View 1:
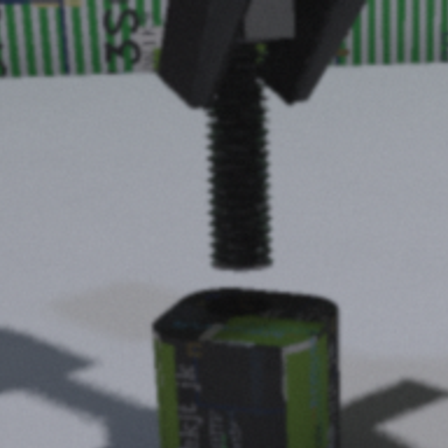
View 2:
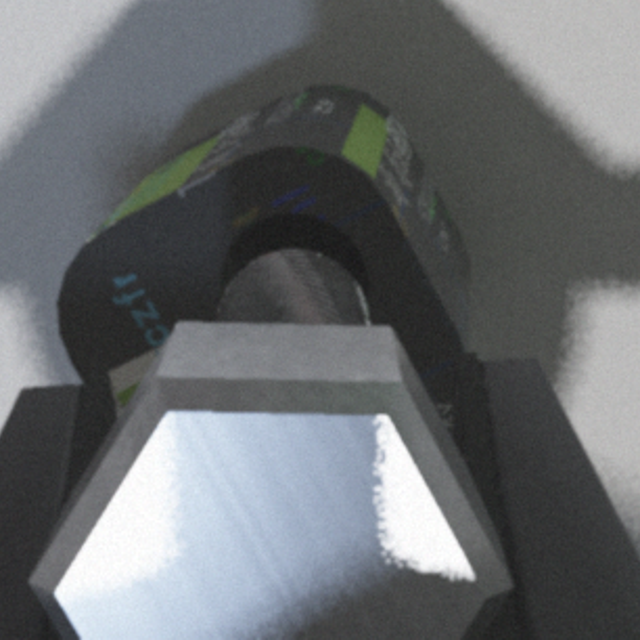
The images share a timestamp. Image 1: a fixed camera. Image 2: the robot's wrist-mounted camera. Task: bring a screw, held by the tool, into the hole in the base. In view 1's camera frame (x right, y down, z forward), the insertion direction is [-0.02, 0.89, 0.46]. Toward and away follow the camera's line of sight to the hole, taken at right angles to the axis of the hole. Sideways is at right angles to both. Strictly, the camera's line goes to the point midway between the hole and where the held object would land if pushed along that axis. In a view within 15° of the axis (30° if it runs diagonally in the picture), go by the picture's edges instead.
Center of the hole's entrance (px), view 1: (238,305)
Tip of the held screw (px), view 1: (241,266)
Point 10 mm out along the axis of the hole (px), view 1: (236,266)
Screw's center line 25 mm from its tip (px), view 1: (238,161)
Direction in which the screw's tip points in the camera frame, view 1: [-0.02, 0.95, 0.33]
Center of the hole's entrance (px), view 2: (294,286)
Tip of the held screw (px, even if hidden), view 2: (293,320)
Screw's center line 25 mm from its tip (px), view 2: (288,386)
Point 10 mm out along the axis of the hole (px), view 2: (282,315)
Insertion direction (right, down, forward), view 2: [0.05, -0.21, 0.98]
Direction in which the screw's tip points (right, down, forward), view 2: [-0.06, -0.11, 0.99]
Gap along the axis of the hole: 10 mm
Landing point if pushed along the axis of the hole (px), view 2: (304,291)
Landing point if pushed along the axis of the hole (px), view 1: (243,305)
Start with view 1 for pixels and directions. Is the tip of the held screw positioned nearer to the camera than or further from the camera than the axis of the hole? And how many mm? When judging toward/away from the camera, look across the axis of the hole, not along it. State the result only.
0 mm
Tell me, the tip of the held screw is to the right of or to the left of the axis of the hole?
Right
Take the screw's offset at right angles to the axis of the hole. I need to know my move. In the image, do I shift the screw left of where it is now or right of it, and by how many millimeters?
Left of it, 1 mm
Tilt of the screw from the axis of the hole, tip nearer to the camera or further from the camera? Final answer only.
Nearer
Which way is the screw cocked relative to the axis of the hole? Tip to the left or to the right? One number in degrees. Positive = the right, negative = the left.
-1
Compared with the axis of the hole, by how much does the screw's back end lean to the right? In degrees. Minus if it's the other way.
1
